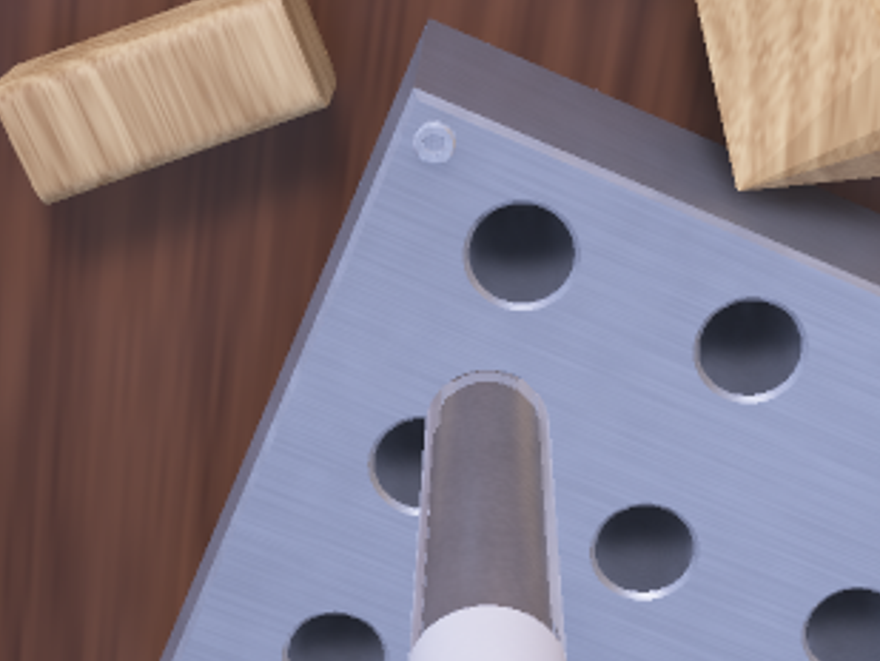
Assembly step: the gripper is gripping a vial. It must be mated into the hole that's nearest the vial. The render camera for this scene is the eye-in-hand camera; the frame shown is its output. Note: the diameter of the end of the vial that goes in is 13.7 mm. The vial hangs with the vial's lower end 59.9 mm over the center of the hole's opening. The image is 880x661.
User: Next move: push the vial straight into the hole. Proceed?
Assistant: No. Shift the vial 3.9 mm right and 1.7 mm away from the camera. Then push it straight in.

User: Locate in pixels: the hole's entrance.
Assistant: [521, 255]

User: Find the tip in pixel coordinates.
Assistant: [487, 422]

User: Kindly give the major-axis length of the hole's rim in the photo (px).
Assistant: 106 px

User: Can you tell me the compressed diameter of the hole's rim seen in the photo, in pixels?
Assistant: 100 px

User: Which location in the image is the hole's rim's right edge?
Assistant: [574, 256]

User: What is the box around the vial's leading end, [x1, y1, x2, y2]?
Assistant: [432, 371, 542, 471]

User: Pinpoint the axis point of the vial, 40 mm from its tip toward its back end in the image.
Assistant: [487, 615]

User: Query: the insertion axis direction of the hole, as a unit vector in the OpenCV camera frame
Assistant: [-0.02, -0.40, 0.92]

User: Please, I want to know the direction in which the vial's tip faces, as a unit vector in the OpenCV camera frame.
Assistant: [-0.03, -0.41, 0.91]

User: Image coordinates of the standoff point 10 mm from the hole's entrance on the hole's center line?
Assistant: [521, 280]

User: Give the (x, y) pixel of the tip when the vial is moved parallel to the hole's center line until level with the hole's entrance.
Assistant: [494, 244]
